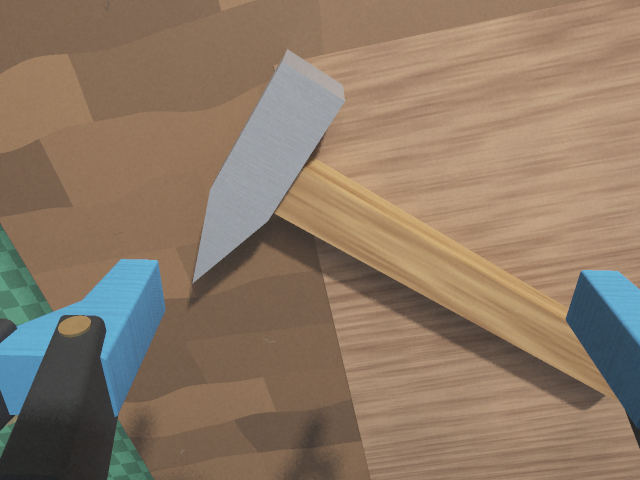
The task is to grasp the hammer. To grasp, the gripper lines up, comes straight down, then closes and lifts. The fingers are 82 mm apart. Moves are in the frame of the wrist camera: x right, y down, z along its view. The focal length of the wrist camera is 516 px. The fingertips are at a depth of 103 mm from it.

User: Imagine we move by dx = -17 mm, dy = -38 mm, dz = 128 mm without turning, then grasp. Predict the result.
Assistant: It's held firmly, and lifts cleanly.

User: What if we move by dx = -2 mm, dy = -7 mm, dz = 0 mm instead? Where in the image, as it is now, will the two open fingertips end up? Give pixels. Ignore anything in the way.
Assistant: (151, 250) and (561, 260)

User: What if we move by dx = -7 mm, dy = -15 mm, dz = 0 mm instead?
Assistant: (125, 210) and (536, 220)

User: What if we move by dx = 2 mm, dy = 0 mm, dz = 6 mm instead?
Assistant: (182, 284) and (570, 293)

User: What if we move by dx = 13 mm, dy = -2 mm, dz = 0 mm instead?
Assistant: (226, 278) and (636, 287)

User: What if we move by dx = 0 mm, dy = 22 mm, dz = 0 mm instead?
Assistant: (162, 395) and (572, 405)

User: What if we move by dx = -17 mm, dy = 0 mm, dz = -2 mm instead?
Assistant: (71, 287) and (491, 297)
